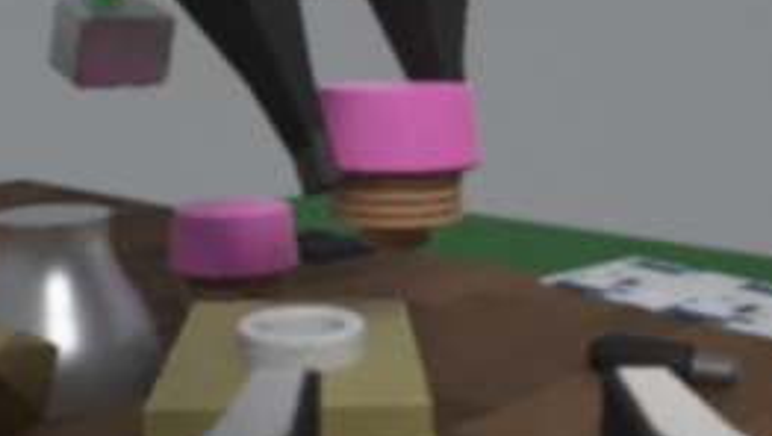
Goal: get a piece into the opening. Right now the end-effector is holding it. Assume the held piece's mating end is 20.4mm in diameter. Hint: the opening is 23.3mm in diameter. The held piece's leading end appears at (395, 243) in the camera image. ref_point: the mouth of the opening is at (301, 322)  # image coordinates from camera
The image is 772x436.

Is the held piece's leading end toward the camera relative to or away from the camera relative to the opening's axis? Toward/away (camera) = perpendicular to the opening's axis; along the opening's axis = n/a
Away
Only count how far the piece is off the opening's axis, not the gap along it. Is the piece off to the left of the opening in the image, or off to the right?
It's off to the right.
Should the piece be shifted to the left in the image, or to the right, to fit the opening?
It should be shifted to the left.
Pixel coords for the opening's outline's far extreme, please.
(303, 310)
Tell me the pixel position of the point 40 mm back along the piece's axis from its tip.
(395, 103)
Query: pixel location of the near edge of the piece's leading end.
(396, 250)
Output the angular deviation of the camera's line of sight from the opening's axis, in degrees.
74°
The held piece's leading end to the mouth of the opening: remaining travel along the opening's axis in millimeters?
16.6 mm
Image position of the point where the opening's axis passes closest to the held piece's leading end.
(300, 261)
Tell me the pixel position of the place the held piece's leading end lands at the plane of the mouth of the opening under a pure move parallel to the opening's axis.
(395, 299)
